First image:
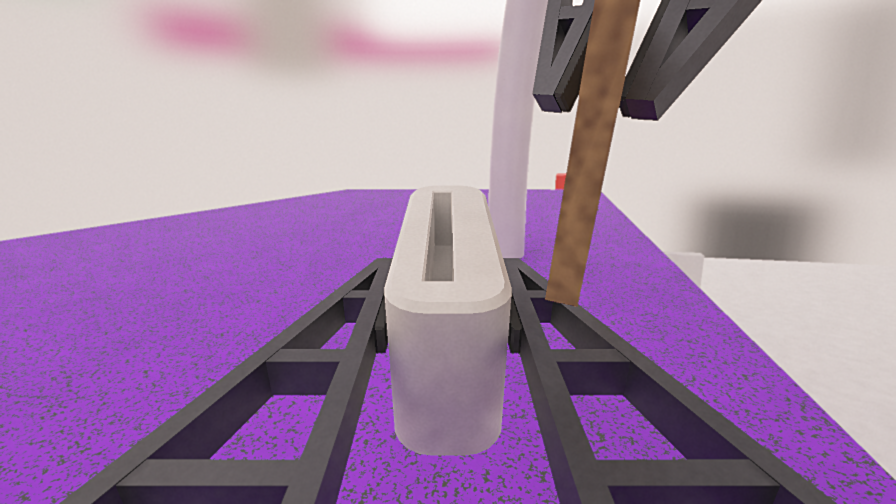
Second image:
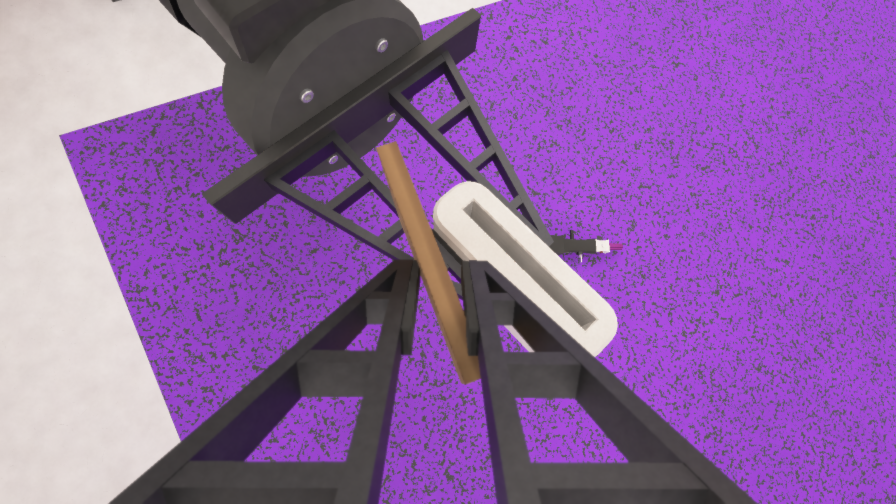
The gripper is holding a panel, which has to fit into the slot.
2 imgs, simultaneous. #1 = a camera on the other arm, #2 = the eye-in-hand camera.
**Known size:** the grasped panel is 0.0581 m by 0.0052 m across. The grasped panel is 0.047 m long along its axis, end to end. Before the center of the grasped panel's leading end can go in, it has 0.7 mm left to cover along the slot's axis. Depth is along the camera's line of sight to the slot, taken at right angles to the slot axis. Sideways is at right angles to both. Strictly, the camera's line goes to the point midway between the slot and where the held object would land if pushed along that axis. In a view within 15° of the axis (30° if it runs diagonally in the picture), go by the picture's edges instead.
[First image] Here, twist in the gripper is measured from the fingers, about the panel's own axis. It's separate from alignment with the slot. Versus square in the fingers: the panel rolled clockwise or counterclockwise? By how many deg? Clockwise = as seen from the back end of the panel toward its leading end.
21° counterclockwise
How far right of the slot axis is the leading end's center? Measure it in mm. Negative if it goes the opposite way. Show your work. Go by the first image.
Leading end at [578, 241], slot at [441, 224]
Gap along the axis ≈ 0.7 mm
Pushed straight in, it lands at [578, 244]
Its miss has a component of 137.2 px right
Scale that way ≈ 4.26 px/mm
Offset = 137.2 / 4.26 = 32.2 mm
So: 32.2
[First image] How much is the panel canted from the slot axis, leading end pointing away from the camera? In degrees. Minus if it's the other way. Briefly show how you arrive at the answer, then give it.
Leading end at [578, 241]
30 mm back along its center line: [606, 97]
If it were straight, that would be at [599, 97]
The difference has a component of 0.2 px away from the camera
At about 1.06 px/mm, that's 0.2 / 1.06 = 0.2 mm
Its back end leans asin(0.2 / 30) = 0° that way
So: 0
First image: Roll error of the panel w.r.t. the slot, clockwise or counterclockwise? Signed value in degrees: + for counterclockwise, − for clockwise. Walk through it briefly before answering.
Across its leading end, its midline runs from [566, 238] to [590, 243]
Matched to the slot, that would run from [566, 240] to [590, 241]
So it's rolled about 22° clockwise
So: -22
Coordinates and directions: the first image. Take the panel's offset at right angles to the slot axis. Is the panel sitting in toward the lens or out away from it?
in
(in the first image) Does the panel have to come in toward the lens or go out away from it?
out
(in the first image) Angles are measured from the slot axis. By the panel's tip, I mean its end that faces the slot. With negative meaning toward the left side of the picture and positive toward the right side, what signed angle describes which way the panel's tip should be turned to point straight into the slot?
+2°
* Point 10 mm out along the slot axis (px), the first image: [441, 185]
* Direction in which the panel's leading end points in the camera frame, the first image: [-0.04, 0.91, 0.42]
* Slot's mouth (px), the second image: [526, 261]
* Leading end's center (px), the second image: [435, 293]
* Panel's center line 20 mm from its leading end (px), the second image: [433, 279]
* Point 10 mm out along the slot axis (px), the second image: [533, 252]
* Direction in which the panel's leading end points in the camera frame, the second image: [0.01, 0.30, 0.95]
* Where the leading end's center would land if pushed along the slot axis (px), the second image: [435, 294]
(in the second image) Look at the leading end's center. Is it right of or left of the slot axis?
Left
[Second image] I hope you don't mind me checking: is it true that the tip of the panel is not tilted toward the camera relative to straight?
Yes
